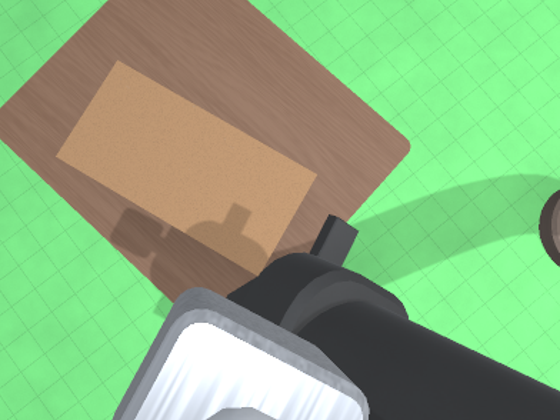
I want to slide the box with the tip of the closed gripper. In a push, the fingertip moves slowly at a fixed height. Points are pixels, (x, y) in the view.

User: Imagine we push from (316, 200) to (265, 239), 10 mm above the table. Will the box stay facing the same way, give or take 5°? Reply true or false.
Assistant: false

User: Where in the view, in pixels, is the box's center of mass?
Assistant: (192, 175)
